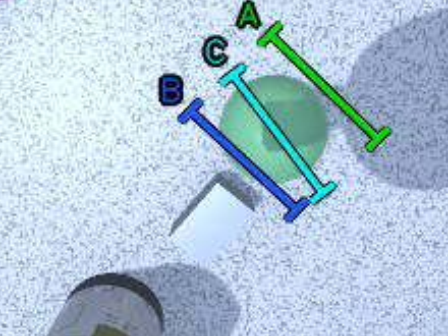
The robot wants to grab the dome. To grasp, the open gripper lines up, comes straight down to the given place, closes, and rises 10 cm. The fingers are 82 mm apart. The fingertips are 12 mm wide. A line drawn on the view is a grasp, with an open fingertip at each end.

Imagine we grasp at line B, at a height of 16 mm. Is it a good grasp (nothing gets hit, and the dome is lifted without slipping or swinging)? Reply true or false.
false
